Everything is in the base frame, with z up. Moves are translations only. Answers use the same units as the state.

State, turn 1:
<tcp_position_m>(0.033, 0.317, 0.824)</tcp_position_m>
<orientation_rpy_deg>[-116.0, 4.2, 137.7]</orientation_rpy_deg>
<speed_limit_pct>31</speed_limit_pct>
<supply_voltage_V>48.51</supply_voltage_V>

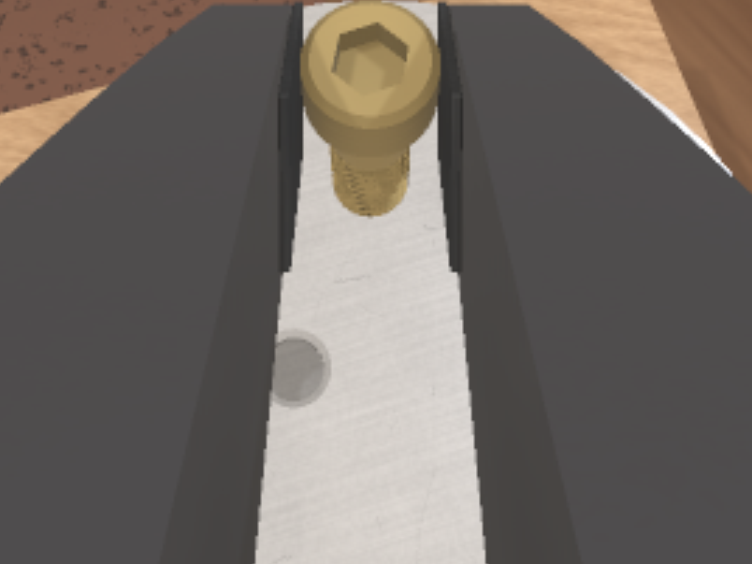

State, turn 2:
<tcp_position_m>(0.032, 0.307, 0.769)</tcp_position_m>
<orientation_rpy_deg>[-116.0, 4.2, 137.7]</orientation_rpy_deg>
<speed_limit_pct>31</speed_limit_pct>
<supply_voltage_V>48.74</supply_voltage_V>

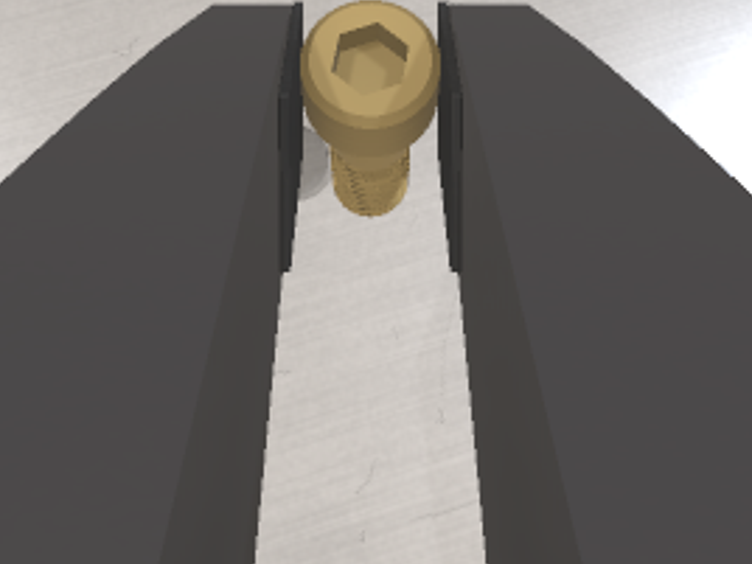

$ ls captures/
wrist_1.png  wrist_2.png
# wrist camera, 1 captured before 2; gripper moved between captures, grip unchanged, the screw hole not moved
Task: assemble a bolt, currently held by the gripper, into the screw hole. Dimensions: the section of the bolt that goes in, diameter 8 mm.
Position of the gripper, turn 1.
(0.033, 0.317, 0.824)

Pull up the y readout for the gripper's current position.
0.307 m

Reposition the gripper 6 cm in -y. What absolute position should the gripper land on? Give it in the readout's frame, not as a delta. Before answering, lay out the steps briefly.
Now at (0.032, 0.307, 0.769)
Move by (0.000, -0.060, 0.000)
x: 0.032 + 0.000 = 0.032
y: 0.307 - 0.060 = 0.247
z: 0.769 + 0.000 = 0.769
Answer: (0.032, 0.247, 0.769)
